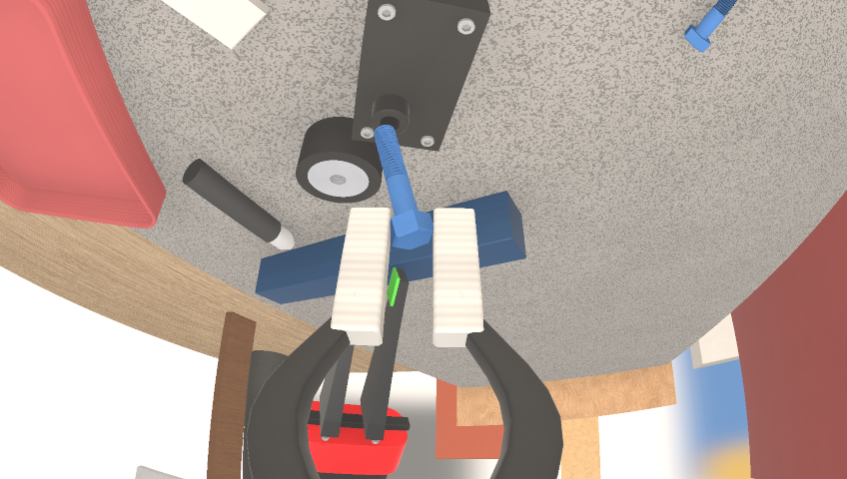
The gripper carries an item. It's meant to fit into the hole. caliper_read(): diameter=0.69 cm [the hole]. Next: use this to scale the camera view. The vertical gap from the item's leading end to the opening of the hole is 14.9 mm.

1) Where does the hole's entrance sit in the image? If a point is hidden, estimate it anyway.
[389, 123]

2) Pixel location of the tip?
[384, 131]

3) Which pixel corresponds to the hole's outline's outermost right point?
[400, 124]

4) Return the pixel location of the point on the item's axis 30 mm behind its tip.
[409, 223]

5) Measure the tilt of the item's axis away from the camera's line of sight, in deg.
48°

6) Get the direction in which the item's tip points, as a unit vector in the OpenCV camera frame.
[-0.25, -0.87, 0.43]

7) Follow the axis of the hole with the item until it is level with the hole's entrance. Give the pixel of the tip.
[387, 96]

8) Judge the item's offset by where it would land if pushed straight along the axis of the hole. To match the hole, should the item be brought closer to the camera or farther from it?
Farther

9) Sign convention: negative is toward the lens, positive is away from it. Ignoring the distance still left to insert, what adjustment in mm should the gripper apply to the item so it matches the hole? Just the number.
12.1

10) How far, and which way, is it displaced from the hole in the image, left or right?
1.4 mm left

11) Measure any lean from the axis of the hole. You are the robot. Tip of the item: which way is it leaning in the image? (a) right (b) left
b

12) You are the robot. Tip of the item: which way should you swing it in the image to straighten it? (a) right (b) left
a
